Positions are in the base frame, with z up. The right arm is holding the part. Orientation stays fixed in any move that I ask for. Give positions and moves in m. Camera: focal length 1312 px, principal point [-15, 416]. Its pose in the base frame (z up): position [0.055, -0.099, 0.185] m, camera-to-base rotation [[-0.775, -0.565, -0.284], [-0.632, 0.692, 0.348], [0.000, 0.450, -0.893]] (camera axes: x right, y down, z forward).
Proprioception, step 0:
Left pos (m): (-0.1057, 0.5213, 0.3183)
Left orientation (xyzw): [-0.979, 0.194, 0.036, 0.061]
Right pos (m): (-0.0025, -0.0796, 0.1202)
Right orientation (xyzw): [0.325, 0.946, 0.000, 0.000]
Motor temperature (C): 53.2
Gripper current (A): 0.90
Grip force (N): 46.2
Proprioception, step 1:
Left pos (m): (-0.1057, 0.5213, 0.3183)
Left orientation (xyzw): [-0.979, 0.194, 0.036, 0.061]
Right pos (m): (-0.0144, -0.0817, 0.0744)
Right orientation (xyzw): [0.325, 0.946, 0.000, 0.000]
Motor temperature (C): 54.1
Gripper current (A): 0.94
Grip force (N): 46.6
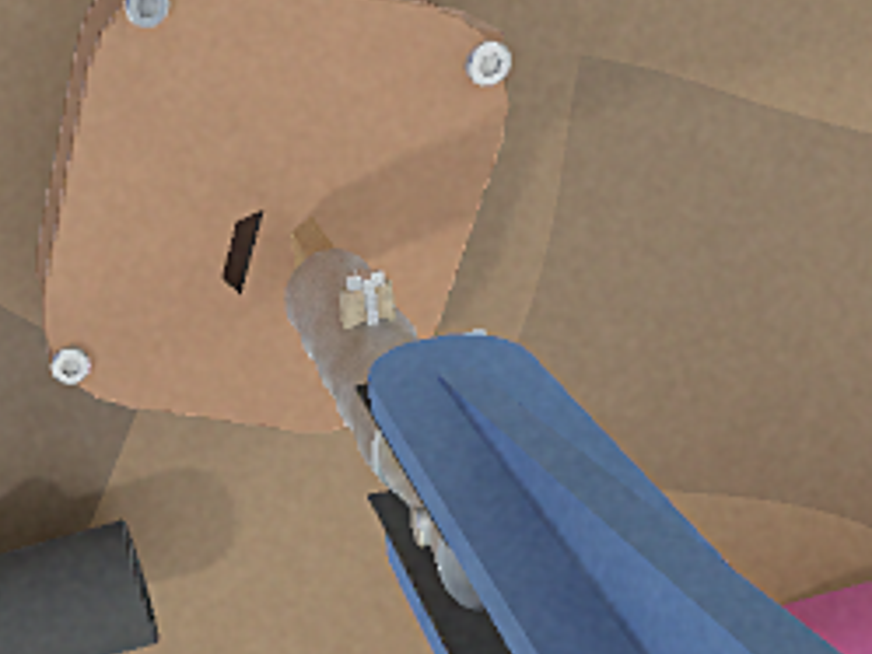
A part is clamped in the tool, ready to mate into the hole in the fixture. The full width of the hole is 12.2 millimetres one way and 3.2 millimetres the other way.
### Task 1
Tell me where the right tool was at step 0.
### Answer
(-0.0025, -0.0796, 0.1202)
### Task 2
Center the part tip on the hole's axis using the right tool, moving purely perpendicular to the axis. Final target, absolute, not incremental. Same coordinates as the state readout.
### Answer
(-0.0093, -0.0763, 0.0744)
